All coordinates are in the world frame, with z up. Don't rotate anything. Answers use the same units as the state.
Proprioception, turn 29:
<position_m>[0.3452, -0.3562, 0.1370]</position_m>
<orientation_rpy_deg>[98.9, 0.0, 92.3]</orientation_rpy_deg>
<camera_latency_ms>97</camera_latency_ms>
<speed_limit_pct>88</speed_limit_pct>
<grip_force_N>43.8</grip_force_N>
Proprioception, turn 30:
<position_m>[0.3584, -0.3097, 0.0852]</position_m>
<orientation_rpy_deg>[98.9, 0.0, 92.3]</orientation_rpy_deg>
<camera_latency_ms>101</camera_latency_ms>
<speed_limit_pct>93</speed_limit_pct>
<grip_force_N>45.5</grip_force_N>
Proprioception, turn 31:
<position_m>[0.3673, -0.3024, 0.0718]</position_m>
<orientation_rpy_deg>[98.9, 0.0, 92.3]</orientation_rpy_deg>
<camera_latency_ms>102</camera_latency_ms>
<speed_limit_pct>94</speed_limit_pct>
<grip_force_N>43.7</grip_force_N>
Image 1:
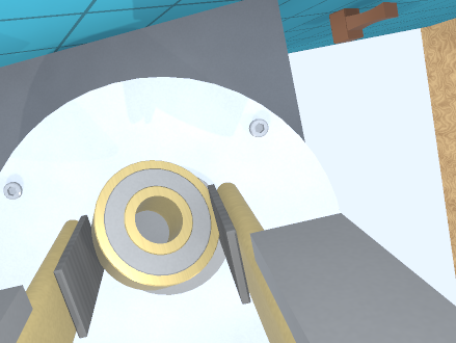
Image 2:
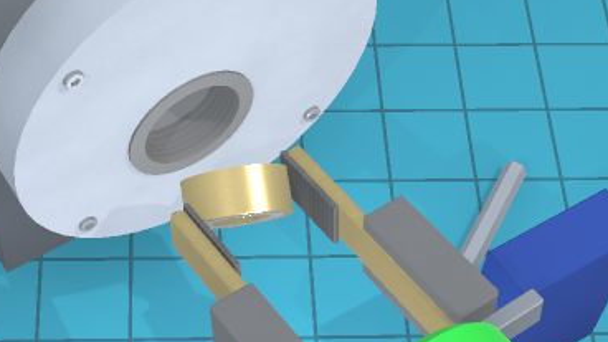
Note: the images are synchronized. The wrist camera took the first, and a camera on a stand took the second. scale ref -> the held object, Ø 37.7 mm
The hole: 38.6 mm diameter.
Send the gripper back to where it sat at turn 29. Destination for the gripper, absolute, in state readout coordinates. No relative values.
[0.3452, -0.3562, 0.1370]
